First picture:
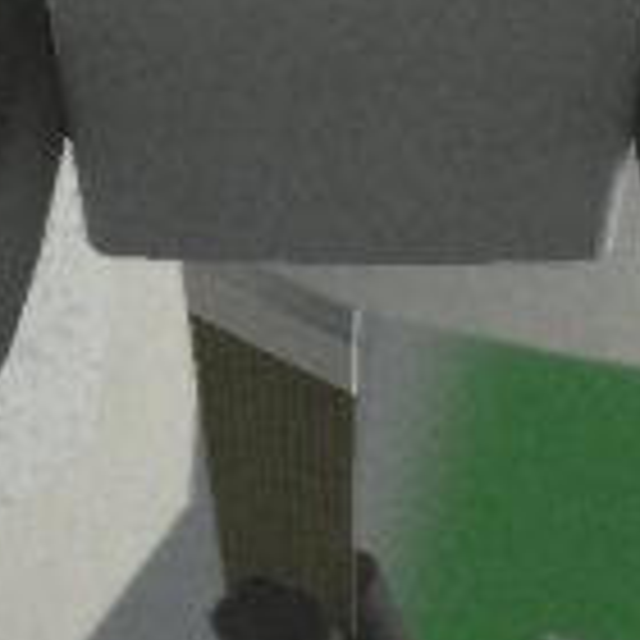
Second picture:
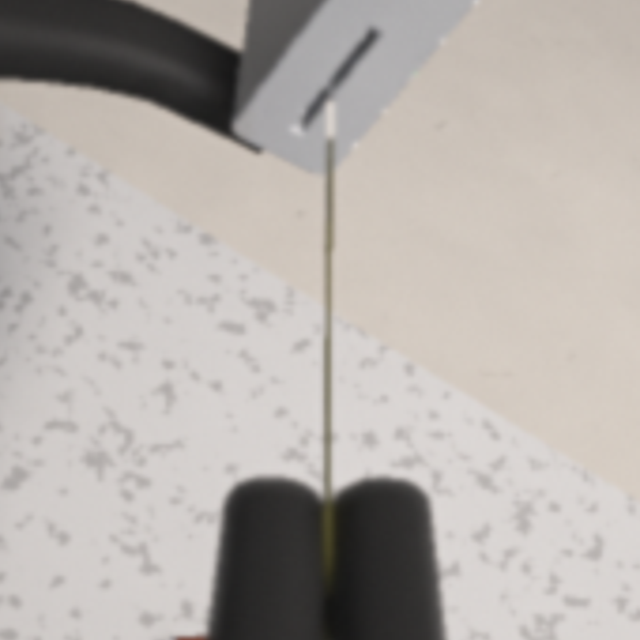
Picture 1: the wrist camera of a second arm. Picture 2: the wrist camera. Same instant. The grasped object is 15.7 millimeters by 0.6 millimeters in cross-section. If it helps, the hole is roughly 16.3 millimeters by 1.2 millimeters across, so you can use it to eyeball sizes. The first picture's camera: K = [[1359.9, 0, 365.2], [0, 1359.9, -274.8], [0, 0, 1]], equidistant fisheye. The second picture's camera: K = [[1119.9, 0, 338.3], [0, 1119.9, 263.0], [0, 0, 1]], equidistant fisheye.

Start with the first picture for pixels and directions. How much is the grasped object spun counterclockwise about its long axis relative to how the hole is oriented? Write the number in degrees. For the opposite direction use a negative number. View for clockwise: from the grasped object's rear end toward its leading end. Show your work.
Across its leading end, its midline runs from (179, 225) to (354, 310)
Matched to the hole, that would run from (158, 263) to (370, 268)
So it's rolled about 31° counterclockwise
=> 31

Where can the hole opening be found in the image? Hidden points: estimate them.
(283, 192)

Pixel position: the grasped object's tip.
(264, 267)

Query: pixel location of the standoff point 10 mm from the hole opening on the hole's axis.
(287, 284)

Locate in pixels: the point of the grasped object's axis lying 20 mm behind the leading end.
(273, 419)

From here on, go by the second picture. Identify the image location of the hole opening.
(335, 82)

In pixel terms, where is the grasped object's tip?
(329, 138)

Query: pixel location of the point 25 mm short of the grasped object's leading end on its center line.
(328, 303)

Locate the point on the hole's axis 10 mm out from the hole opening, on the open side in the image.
(335, 135)

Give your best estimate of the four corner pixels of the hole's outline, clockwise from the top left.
(370, 29), (380, 34), (301, 132), (293, 128)

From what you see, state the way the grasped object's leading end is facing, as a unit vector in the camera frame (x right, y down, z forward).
[0.00, -0.69, 0.72]

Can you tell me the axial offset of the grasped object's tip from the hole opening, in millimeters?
8.4

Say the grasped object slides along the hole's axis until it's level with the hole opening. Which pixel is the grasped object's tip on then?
(329, 94)

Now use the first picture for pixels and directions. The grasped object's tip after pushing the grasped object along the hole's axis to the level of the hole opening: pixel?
(259, 188)
